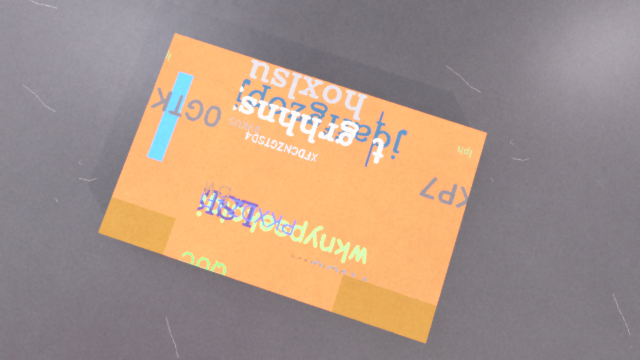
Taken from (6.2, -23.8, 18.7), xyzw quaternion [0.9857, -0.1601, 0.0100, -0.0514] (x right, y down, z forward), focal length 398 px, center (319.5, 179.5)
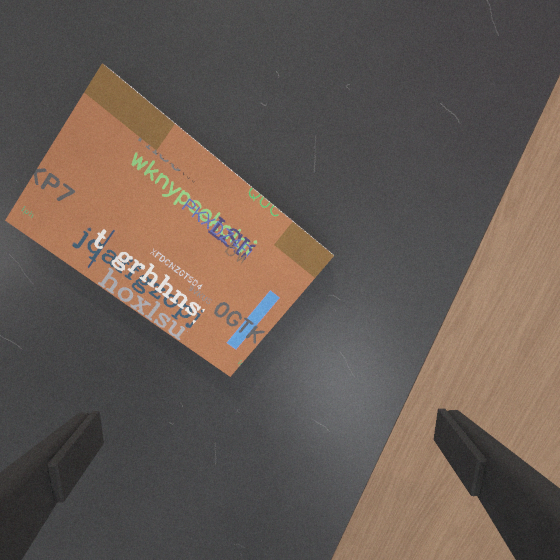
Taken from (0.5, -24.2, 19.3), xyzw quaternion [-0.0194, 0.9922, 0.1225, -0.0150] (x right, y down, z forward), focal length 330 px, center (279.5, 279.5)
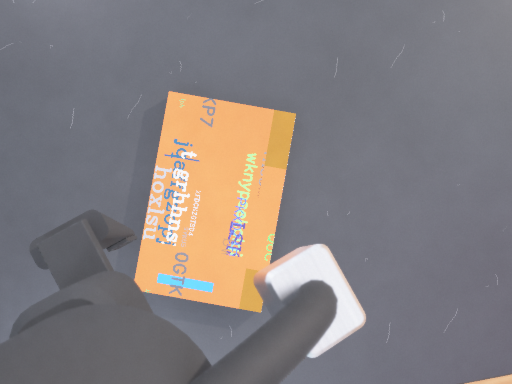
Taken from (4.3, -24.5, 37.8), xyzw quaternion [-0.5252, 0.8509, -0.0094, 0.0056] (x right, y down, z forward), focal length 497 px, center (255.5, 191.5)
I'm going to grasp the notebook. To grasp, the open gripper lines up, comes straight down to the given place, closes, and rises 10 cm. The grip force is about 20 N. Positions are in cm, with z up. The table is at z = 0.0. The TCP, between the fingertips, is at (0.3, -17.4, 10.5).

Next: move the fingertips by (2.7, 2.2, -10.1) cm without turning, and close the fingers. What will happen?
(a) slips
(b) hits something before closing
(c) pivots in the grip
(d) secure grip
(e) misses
a

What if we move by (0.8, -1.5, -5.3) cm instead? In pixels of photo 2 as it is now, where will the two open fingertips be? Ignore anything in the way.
(140, 317) and (367, 317)

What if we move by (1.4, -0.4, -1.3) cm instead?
(78, 390) and (377, 388)
